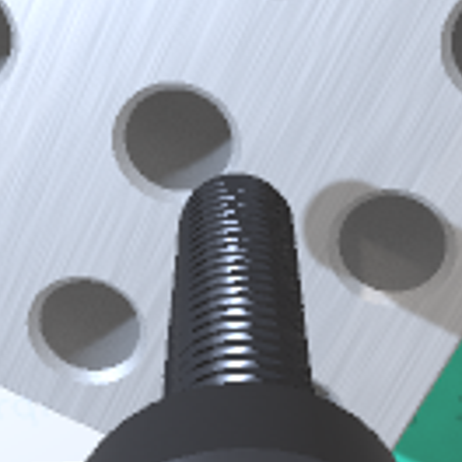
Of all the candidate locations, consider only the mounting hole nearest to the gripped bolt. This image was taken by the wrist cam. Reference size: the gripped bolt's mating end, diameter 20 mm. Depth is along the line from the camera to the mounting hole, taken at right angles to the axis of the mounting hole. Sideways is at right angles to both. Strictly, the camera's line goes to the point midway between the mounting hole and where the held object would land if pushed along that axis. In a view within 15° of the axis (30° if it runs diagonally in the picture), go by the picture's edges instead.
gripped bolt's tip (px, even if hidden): (235, 223)
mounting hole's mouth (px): (176, 144)
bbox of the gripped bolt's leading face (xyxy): [183, 175, 288, 269]
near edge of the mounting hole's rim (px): (196, 97)
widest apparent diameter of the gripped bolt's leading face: 105 px
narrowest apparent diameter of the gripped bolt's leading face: 94 px
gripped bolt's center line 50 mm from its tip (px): (238, 380)
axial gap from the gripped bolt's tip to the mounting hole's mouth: 23.8 mm
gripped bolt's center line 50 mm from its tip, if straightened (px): (181, 378)
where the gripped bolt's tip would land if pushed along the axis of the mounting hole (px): (254, 171)

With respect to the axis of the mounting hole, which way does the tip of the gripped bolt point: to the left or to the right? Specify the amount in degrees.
left, 8°
